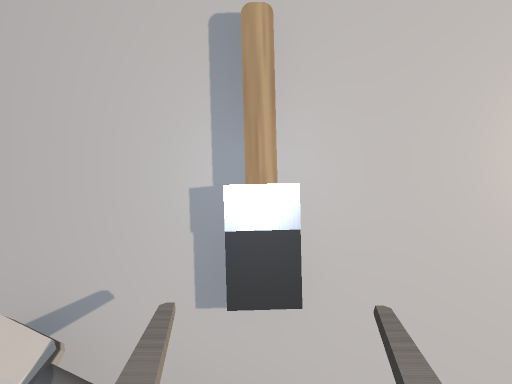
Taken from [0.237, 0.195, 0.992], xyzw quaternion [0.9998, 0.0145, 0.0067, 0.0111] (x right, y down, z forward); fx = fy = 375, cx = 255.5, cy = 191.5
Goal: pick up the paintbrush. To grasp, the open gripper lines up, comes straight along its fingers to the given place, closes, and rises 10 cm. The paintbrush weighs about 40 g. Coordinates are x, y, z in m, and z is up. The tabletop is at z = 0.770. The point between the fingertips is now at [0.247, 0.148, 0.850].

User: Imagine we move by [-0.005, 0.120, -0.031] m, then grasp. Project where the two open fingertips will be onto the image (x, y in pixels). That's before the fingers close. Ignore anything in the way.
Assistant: [184, 21] and [350, 25]

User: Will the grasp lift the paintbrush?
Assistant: No
